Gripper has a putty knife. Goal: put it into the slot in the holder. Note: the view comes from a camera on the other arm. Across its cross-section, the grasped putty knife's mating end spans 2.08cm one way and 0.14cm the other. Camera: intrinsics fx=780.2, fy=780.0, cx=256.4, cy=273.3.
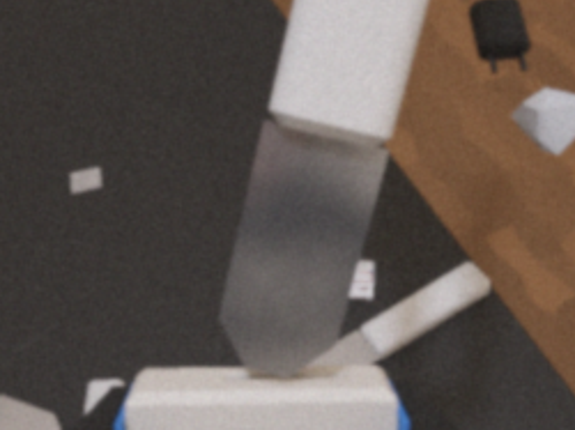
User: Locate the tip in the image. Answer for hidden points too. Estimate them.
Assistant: (266, 372)
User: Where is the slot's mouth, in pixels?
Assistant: (285, 375)
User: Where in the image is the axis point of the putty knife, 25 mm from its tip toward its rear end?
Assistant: (300, 237)
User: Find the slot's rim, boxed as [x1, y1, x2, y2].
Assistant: [224, 371, 347, 379]
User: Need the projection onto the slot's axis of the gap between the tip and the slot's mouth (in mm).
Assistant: 2.5
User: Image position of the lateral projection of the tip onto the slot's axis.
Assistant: (285, 362)
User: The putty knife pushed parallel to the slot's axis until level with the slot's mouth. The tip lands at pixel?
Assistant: (266, 386)
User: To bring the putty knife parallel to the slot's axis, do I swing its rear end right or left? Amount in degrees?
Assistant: 14 degrees left
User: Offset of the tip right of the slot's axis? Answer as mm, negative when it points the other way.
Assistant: -3.4
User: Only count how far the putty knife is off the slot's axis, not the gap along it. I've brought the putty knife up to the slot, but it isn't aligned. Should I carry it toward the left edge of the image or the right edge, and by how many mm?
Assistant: The right edge, 3.4 mm
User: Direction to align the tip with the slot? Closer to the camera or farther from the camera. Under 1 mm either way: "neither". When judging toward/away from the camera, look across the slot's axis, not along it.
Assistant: Farther
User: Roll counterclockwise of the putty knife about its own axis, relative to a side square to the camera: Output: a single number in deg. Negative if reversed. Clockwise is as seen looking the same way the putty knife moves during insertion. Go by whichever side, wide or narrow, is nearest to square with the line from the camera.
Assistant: +3
